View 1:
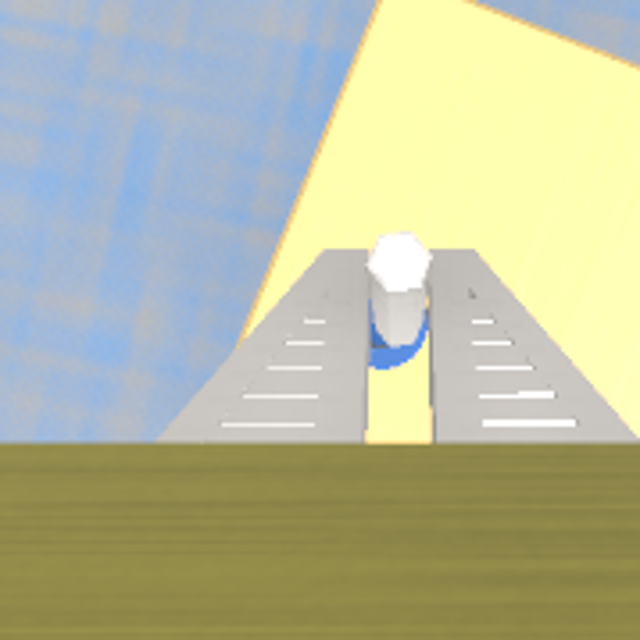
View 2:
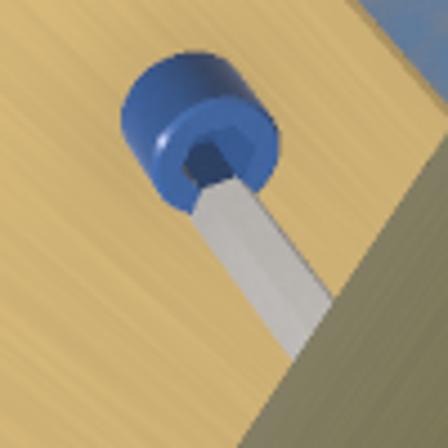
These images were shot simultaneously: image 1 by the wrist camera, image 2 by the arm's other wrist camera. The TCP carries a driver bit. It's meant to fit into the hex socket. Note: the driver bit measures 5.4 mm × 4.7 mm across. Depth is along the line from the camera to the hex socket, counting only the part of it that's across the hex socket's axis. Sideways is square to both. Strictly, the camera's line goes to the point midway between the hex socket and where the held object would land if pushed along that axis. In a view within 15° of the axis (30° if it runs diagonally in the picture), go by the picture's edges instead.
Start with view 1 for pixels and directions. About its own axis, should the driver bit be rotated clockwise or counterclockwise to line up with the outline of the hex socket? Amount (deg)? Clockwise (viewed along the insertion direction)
0.6 degrees clockwise

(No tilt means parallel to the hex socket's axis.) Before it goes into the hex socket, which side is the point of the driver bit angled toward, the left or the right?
It's angled toward the left.

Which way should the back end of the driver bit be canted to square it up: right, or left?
It should be canted left.

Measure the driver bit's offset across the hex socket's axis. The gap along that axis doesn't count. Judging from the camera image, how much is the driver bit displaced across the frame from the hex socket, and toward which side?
2.1 mm toward the right

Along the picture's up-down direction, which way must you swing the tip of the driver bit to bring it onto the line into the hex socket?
Upward

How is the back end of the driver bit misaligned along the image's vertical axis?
Tilted up

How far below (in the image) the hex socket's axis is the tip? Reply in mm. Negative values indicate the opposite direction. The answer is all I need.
-0.1

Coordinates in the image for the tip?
[399, 325]

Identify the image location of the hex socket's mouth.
[382, 324]

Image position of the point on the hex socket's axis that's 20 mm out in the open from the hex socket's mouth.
[371, 333]

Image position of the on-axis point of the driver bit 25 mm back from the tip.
[399, 300]

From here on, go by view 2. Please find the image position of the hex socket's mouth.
[218, 159]

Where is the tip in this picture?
[220, 203]

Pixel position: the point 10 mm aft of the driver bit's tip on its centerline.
[281, 285]

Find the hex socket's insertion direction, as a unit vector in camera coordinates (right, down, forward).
[-0.44, -0.56, 0.70]

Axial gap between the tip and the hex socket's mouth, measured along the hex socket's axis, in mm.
3.0 mm

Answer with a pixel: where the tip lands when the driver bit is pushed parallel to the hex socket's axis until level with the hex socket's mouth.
[206, 182]

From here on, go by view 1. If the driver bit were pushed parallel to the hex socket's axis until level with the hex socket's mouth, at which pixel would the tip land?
[400, 323]
